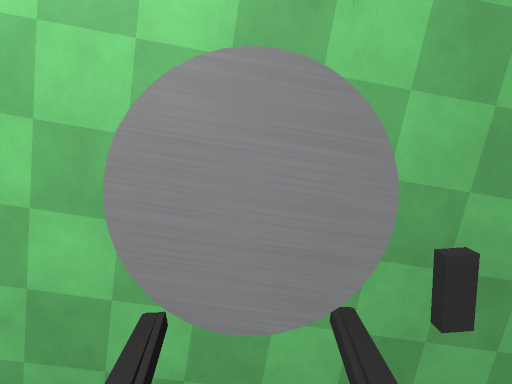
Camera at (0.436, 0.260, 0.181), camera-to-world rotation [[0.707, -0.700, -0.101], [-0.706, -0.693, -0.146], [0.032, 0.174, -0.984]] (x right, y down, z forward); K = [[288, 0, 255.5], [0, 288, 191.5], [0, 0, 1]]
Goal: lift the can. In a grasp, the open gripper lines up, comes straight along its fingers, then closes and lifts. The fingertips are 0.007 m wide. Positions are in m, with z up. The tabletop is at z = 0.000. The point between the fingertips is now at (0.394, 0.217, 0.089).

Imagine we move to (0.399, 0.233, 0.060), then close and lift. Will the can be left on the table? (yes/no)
yes
